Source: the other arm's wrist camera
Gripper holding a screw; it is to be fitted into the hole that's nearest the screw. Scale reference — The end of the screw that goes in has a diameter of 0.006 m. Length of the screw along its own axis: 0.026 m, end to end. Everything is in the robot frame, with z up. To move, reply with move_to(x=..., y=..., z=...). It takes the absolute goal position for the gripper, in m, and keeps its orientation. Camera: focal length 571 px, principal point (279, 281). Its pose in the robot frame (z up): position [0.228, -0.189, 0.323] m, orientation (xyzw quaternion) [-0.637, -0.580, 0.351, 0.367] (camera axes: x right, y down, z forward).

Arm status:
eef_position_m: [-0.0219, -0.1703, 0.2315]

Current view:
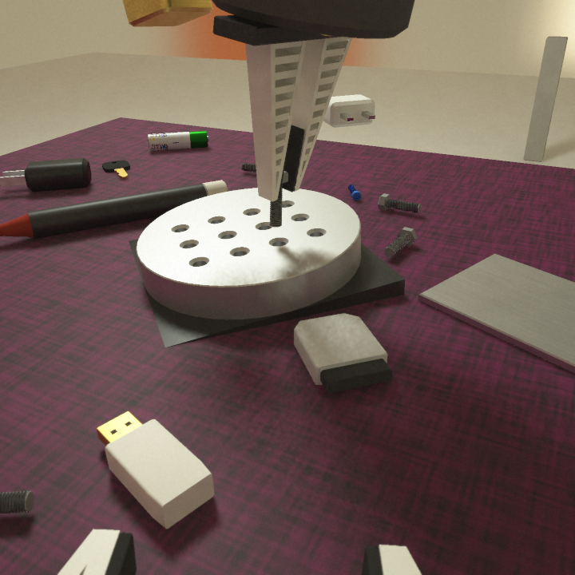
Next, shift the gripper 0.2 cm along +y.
move_to(x=-0.0219, y=-0.1683, z=0.2315)
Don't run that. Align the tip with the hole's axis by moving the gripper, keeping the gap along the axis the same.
move_to(x=-0.0213, y=-0.1696, z=0.2315)
